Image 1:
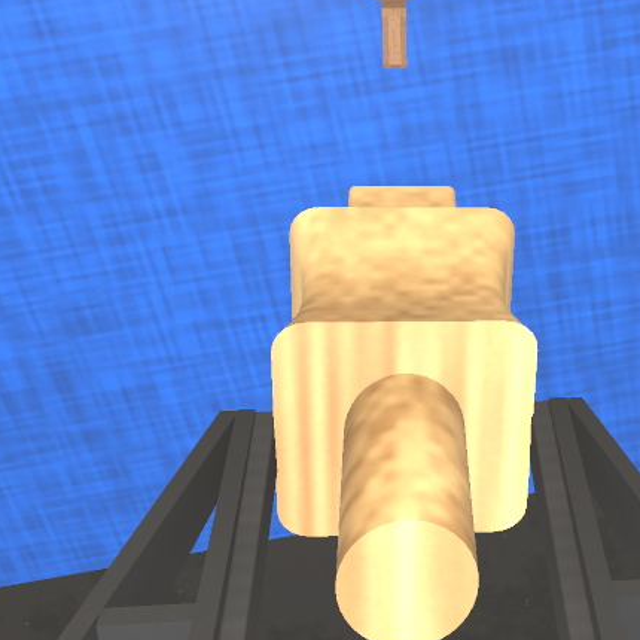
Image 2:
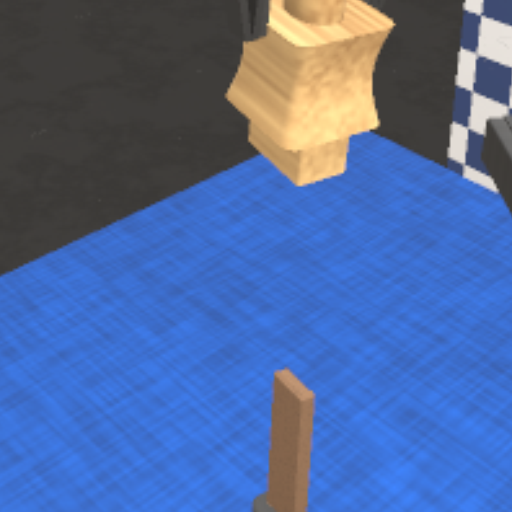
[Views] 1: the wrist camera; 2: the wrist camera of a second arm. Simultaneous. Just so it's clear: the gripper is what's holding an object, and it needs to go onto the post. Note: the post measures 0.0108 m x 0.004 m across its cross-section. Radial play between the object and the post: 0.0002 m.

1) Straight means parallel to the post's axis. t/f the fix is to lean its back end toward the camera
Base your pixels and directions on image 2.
false
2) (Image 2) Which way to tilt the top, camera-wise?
Away from the camera.
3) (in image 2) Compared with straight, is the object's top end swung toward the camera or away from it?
The top end is swung toward the camera.
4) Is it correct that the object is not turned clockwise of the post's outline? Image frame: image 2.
No
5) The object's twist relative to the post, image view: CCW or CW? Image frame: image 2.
CW
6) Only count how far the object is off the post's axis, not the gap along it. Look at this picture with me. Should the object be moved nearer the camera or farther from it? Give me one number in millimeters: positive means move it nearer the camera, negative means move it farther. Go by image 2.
+3.4 mm
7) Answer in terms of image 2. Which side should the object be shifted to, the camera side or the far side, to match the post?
The camera side, 3.4 mm.
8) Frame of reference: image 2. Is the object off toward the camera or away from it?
away
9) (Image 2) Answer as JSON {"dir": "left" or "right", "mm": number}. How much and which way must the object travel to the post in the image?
{"dir": "right", "mm": 2.9}
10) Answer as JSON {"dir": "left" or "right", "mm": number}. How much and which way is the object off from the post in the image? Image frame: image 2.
{"dir": "left", "mm": 2.9}
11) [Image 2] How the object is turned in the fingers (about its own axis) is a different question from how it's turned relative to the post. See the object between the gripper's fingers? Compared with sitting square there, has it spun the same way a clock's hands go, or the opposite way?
It has spun the same way as a clock's hands, by 2°.
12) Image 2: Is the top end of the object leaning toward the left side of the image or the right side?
Right side
